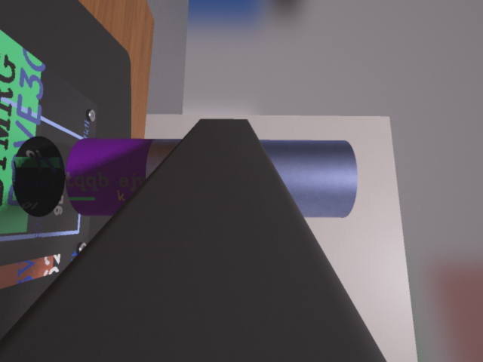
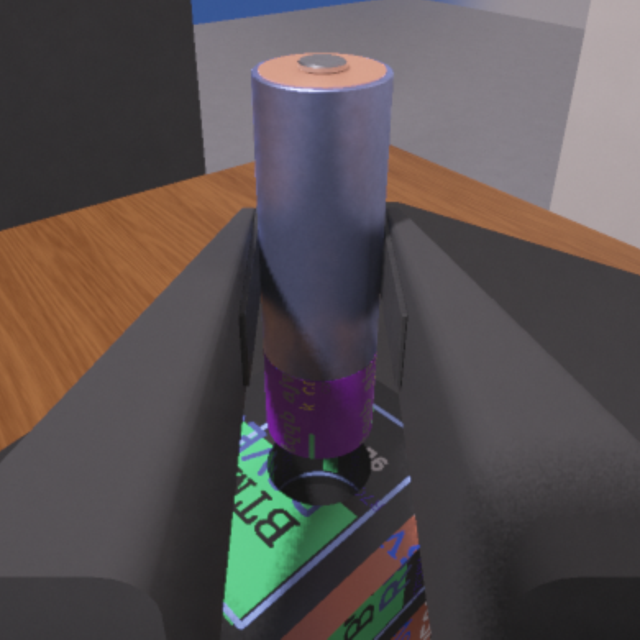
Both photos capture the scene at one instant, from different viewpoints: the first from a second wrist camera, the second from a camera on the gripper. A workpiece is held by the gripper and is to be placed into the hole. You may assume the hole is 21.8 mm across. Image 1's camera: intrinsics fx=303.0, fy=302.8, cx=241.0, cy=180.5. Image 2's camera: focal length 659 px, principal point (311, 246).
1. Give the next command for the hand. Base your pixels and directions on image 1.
It's lined up and straight, so slide it straight in.
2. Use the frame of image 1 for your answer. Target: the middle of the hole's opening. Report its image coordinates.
(42, 176)
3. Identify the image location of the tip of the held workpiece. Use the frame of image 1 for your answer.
(86, 176)
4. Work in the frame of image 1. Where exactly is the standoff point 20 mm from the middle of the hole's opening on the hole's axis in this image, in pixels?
(116, 177)
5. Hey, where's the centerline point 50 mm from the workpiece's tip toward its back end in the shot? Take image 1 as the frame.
(270, 178)
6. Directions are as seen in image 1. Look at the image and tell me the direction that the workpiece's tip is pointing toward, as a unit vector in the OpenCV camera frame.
[-1.00, -0.01, -0.01]
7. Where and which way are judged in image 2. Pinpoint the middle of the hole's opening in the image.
(319, 462)
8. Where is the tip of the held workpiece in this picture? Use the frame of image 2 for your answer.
(319, 419)
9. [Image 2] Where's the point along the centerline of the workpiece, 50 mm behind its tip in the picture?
(321, 192)
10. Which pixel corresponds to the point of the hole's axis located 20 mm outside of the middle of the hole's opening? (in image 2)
(319, 389)
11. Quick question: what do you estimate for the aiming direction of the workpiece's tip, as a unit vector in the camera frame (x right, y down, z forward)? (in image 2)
[0.00, 0.87, 0.49]
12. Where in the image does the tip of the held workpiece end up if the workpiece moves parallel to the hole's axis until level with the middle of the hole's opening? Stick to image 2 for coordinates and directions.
(319, 462)
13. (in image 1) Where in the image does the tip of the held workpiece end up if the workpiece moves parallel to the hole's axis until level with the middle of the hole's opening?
(42, 176)
